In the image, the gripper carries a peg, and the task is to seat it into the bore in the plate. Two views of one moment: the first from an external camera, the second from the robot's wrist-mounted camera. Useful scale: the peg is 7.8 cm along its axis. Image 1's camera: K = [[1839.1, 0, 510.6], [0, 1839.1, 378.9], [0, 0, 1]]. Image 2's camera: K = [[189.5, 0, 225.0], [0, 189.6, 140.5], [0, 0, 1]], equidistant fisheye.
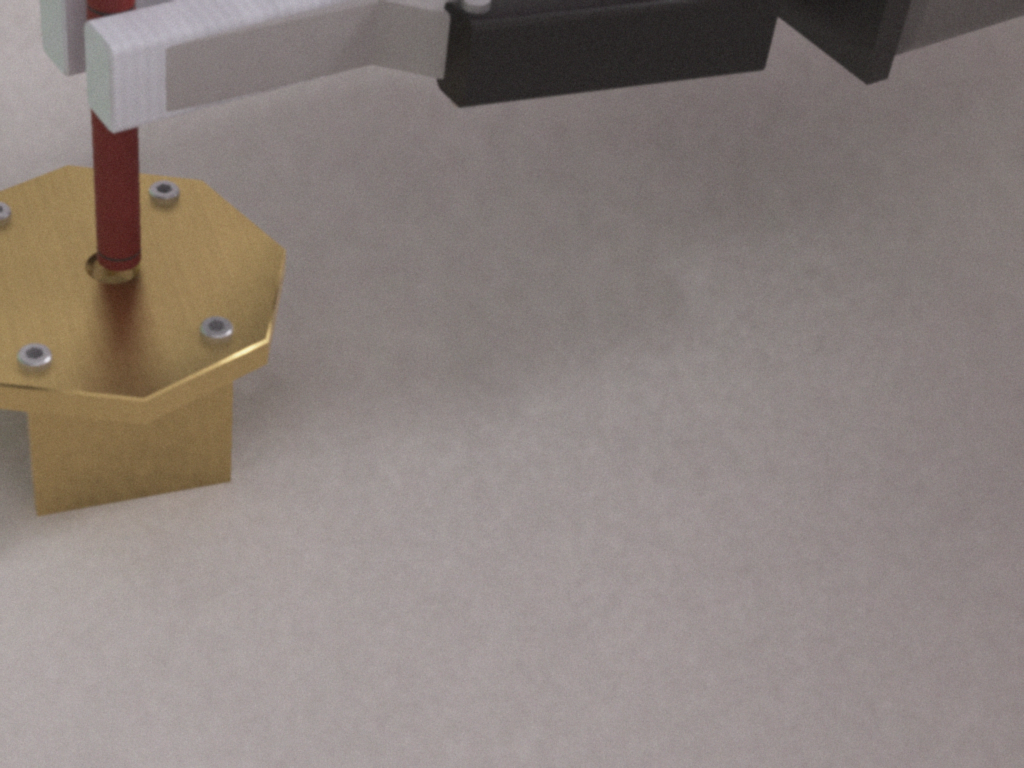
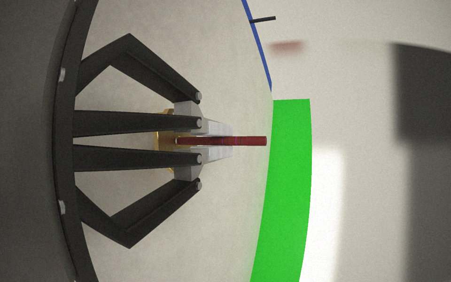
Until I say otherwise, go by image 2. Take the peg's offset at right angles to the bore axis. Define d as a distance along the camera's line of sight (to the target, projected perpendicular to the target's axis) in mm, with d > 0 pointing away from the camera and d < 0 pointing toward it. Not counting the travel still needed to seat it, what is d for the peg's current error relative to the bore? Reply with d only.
-1.2
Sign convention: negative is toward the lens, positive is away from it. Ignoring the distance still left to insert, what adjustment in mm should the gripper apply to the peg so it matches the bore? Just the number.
1.2
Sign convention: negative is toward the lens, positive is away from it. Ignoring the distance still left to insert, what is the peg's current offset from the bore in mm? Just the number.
-1.2
